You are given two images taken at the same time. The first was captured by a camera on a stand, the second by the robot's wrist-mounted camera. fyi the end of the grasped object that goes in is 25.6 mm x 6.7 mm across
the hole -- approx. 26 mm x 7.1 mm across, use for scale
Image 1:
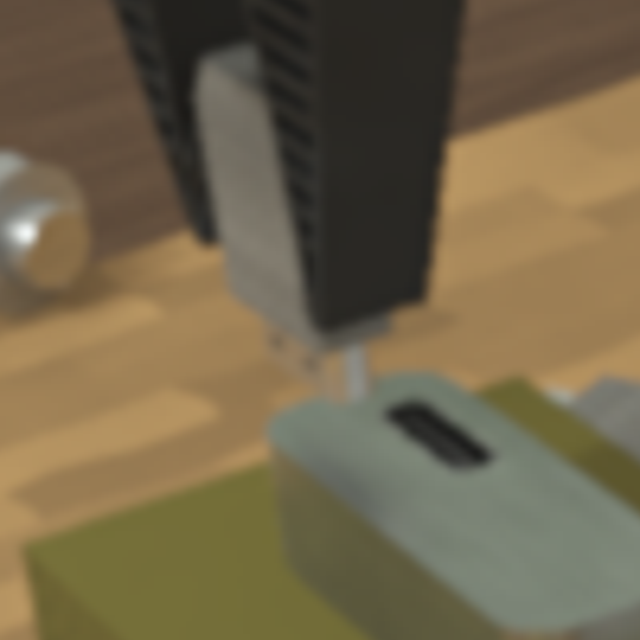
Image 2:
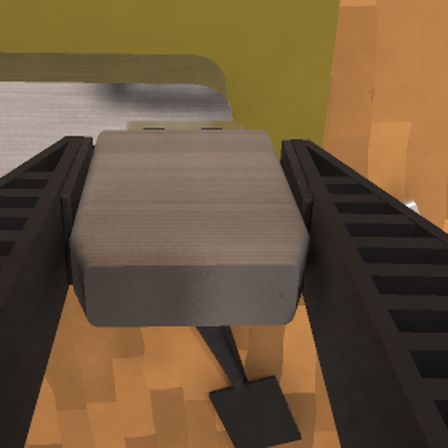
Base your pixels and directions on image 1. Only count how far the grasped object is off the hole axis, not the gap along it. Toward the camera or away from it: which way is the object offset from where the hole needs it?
Away

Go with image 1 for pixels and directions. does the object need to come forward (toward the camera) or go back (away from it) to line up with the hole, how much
forward, 7.0 mm

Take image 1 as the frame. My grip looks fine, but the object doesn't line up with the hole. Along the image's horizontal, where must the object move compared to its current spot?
To the right of it.
